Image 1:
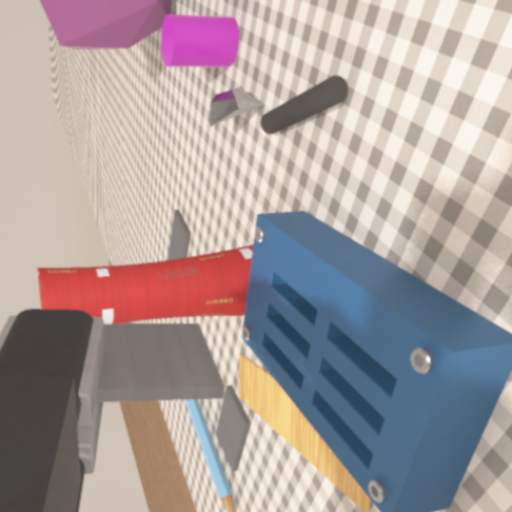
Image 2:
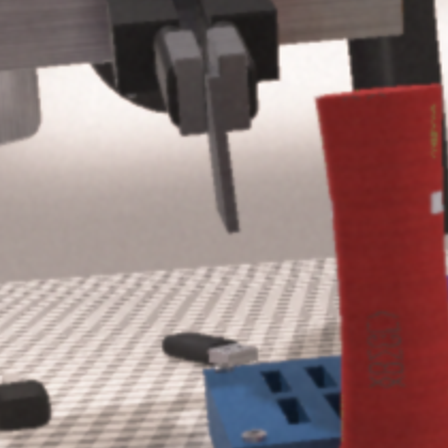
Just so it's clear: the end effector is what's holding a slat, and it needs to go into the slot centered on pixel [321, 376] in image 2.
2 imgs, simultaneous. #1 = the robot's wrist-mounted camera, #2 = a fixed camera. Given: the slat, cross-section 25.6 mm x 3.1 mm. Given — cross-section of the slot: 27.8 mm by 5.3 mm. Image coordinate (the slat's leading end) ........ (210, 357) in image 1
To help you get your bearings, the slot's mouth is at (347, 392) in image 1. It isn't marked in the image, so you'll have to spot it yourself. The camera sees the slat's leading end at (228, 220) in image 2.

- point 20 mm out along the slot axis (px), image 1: (280, 404)
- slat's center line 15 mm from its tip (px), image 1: (143, 358)
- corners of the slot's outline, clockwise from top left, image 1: (321, 356), (383, 418), (378, 435), (318, 371)
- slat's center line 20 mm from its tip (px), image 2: (218, 144)
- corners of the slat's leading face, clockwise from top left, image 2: (217, 210), (228, 208), (240, 232), (227, 233)
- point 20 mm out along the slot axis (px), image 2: (314, 300)
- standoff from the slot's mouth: 42.4 mm
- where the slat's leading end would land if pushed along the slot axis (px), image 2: (242, 381)
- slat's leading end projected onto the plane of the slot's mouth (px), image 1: (373, 334)
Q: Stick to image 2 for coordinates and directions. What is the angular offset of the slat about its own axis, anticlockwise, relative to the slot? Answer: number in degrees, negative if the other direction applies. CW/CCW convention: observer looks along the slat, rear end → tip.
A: 0
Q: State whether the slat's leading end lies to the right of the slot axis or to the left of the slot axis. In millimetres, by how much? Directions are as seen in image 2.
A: 20.4 mm left
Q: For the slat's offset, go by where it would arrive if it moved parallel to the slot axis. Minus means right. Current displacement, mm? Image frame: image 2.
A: 20.4 mm
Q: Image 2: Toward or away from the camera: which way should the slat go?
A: Toward the camera
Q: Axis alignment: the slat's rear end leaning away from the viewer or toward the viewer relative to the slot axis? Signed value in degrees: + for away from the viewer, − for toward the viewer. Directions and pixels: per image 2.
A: -8
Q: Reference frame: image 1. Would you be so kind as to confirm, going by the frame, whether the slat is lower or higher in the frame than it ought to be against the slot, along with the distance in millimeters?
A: Higher, 13.4 mm
